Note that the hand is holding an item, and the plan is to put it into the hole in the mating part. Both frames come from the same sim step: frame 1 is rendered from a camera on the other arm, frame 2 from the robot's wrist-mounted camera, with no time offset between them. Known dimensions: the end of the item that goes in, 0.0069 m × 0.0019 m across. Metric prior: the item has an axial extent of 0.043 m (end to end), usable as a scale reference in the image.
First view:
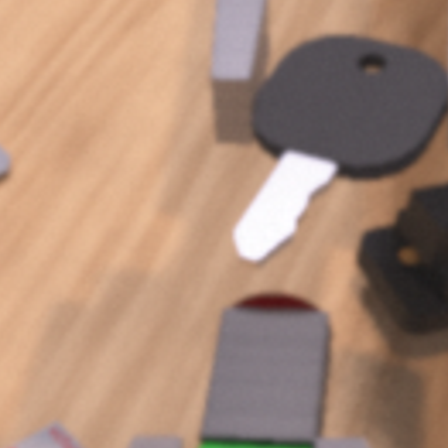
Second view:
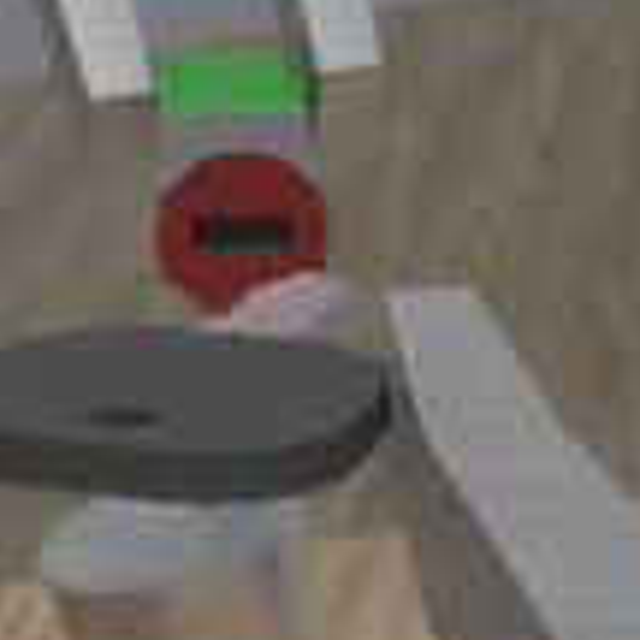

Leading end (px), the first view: (250, 262)
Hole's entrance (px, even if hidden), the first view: (277, 332)
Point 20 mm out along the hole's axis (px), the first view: (293, 220)
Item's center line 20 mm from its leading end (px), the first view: (317, 156)
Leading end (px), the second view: (315, 287)
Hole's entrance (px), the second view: (242, 233)
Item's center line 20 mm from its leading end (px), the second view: (225, 361)
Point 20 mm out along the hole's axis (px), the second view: (254, 328)
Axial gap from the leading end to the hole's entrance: 12 mm
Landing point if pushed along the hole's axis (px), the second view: (304, 233)
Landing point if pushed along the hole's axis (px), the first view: (238, 331)
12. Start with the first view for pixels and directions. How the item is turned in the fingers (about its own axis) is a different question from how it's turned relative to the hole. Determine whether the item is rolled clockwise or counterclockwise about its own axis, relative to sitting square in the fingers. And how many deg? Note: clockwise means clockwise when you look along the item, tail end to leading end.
Clockwise, 2.0°
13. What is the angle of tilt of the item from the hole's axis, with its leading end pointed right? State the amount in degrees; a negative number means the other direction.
-18.7
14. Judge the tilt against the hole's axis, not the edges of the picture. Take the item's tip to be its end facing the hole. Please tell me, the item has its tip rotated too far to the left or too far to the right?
Too far to the left.
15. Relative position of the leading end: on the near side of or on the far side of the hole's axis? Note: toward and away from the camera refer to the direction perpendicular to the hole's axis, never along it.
Far side
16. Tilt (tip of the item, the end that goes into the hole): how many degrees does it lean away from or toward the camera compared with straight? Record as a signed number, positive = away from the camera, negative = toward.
9.3°
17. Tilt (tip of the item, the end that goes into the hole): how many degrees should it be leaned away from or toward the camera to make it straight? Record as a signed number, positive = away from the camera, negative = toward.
-9.3°
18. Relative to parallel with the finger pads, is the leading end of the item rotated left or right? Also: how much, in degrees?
Left, 20.0°
